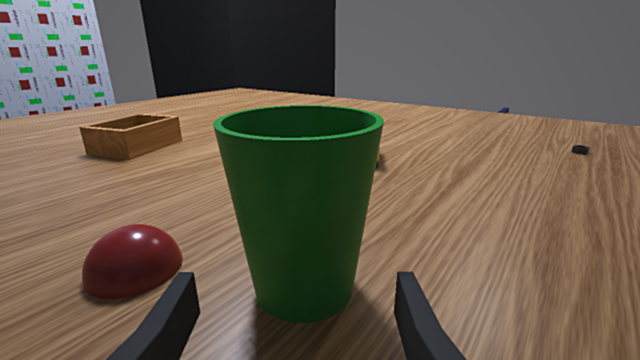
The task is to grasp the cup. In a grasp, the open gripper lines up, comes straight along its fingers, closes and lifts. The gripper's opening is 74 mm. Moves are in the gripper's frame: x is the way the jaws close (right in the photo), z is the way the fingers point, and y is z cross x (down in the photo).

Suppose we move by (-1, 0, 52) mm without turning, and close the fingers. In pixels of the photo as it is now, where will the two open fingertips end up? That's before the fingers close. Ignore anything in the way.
(229, 225) and (373, 224)

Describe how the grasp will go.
It's held firmly, and lifts cleanly.

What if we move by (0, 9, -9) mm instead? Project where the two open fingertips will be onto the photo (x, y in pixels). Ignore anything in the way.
(192, 329) and (398, 329)

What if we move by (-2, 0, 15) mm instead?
(204, 269) and (383, 269)

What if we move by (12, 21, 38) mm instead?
(252, 276) and (401, 275)

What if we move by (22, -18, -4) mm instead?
(249, 257) and (465, 257)

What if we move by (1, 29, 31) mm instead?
(227, 298) and (379, 297)

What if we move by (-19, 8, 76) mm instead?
(209, 217) and (335, 216)

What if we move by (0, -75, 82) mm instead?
(230, 69) and (374, 68)

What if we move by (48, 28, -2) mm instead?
(326, 354) and (512, 353)
